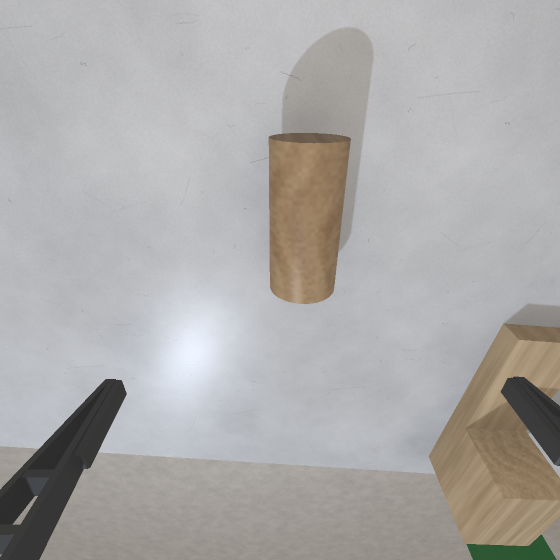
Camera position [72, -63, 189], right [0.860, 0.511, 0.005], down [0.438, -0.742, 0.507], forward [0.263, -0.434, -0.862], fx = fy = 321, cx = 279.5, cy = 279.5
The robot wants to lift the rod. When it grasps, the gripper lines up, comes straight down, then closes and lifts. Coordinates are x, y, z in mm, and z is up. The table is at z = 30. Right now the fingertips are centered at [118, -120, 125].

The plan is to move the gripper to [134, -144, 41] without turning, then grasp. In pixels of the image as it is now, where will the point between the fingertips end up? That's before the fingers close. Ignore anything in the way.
[299, 301]

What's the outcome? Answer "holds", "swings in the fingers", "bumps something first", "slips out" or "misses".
misses

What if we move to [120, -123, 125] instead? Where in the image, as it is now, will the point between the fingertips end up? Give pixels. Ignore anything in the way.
[314, 394]

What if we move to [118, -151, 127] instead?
[260, 448]

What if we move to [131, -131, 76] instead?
[315, 322]

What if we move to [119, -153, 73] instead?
[267, 341]

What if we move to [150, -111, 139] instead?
[440, 450]

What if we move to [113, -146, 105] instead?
[260, 379]
